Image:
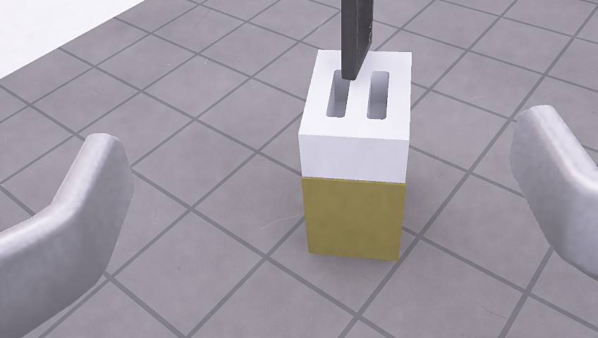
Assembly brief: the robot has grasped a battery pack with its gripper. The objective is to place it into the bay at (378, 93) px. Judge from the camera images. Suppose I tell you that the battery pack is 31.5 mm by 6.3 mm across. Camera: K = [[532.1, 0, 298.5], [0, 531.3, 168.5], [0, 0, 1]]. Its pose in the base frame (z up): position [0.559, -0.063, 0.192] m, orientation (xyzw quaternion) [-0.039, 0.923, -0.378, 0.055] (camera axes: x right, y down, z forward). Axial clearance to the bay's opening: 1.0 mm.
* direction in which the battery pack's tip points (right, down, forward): [0.06, 0.70, 0.71]
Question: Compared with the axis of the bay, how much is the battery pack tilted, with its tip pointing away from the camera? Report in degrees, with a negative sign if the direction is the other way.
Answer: 0
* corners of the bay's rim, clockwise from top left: (371,70), (389,71), (386,119), (366,118)
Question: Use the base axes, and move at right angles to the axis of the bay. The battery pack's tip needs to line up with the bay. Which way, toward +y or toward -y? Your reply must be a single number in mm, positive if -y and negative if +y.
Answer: -22.5
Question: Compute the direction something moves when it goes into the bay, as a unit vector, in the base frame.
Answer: [0.00, 0.00, -1.00]
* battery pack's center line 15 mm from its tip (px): (357,31)
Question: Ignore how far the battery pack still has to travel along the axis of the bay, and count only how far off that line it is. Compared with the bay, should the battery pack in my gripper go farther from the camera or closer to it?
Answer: It should go closer to the camera.
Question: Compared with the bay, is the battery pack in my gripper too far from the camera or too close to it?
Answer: It's too far from the camera.
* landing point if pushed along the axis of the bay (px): (357,63)
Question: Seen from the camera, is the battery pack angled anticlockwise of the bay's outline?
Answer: No
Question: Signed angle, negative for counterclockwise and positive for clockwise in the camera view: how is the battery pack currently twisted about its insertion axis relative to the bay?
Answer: 10°
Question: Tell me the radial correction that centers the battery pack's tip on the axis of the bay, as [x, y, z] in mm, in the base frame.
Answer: [-9.7, 22.5, 0.0]
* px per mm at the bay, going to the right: 2.4
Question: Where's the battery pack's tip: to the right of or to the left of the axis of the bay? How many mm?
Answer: 9.5 mm left
